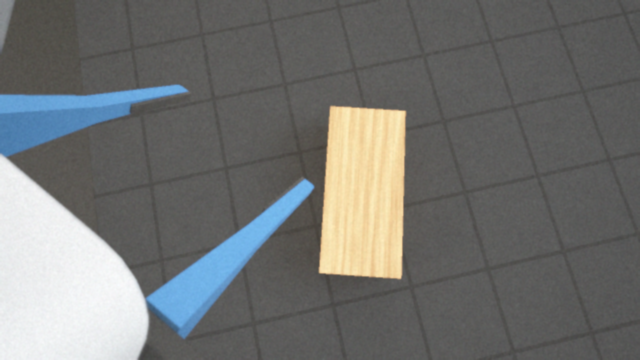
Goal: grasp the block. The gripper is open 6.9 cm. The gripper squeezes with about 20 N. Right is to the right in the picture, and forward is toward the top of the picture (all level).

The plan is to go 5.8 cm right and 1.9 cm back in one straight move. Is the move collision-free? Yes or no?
Yes
